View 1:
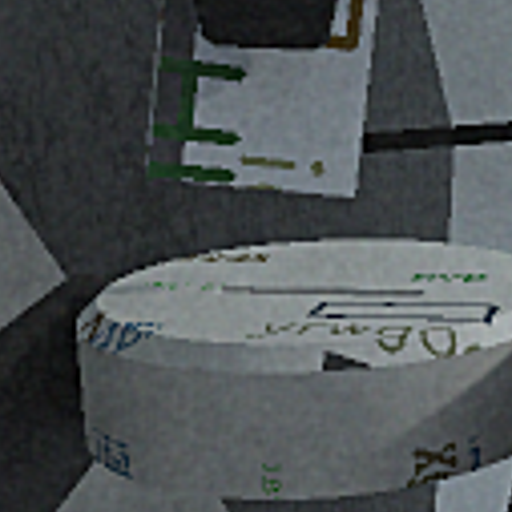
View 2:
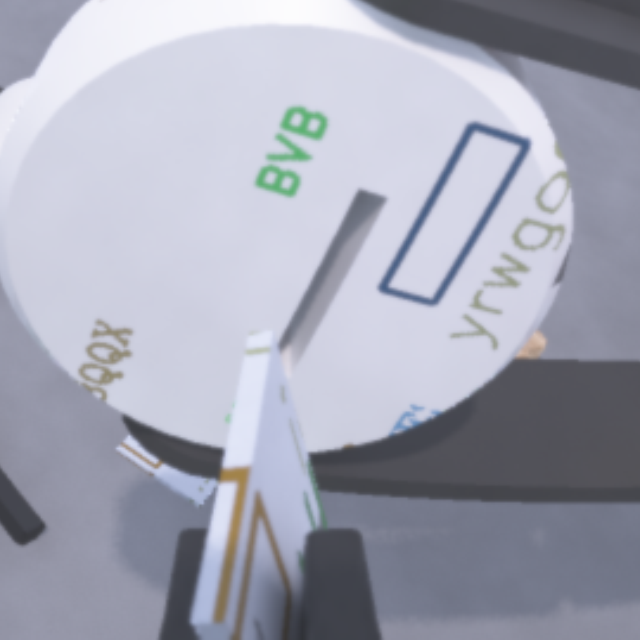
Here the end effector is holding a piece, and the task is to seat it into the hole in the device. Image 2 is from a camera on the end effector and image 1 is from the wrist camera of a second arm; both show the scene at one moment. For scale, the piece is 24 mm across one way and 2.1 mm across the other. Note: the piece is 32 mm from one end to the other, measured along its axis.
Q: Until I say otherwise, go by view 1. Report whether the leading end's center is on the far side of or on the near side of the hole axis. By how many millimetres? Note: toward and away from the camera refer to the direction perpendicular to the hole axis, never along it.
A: 2.7 mm to the far side
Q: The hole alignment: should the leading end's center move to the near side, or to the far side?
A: Near side
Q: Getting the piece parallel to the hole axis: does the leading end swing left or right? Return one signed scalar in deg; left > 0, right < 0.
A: -9
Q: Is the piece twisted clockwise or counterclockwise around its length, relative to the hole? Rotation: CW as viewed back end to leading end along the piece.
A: Counterclockwise
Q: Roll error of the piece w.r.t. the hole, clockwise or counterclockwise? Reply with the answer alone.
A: Counterclockwise
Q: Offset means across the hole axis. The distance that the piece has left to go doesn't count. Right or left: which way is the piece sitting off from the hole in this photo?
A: left
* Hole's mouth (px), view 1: [320, 291]
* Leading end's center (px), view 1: [253, 187]
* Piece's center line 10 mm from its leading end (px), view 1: [262, 103]
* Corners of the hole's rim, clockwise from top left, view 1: [213, 292], [222, 286], [426, 290], [420, 296]
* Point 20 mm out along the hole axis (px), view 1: [313, 125]
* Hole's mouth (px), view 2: [322, 290]
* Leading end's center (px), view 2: [291, 434]
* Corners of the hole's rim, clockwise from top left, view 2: [358, 188], [388, 197], [290, 377], [263, 370]
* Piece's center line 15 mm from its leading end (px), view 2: [277, 552]
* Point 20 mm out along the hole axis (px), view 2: [327, 448]
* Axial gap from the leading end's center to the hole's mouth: 12.5 mm
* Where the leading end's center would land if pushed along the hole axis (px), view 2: [291, 342]
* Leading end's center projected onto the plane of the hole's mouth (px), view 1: [258, 289]
